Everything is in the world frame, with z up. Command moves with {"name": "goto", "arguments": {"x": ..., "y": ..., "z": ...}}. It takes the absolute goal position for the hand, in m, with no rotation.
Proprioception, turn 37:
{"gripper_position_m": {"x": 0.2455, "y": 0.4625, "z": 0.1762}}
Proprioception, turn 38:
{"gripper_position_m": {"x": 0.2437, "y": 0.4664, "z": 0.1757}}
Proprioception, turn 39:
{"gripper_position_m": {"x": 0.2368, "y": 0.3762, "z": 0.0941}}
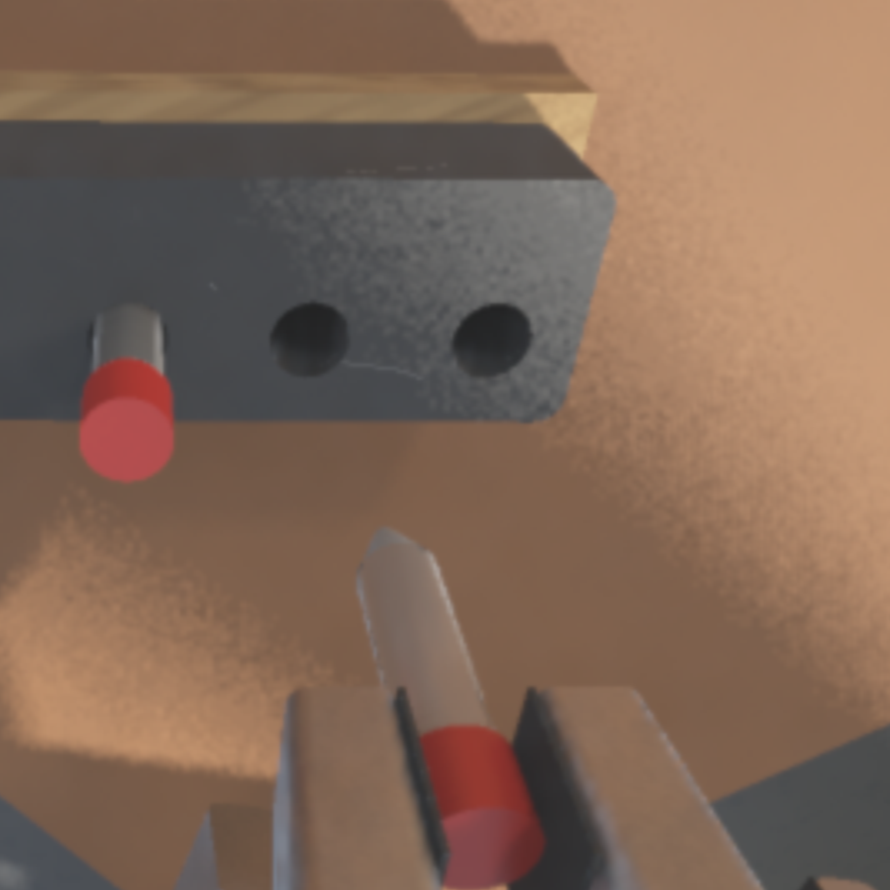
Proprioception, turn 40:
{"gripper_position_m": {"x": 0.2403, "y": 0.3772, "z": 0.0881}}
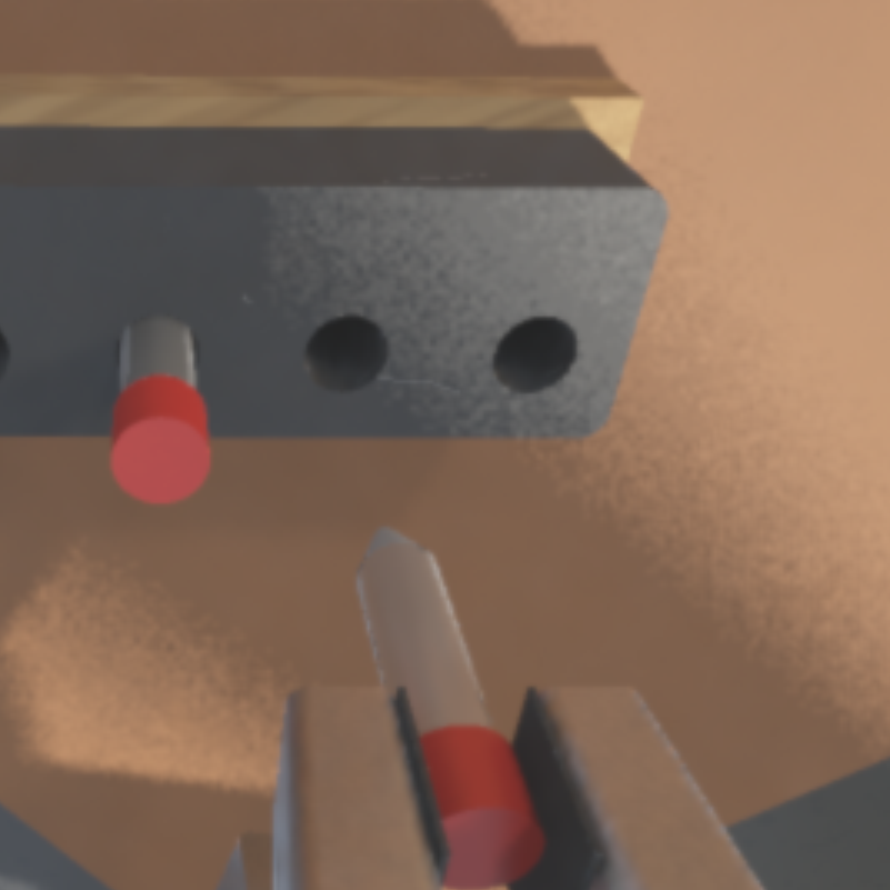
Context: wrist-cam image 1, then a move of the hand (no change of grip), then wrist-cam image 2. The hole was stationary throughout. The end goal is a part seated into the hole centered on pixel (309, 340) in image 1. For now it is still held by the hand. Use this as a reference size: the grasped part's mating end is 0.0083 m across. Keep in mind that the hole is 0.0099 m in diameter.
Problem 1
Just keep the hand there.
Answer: {"name": "goto", "arguments": {"x": 0.2403, "y": 0.3772, "z": 0.0881}}
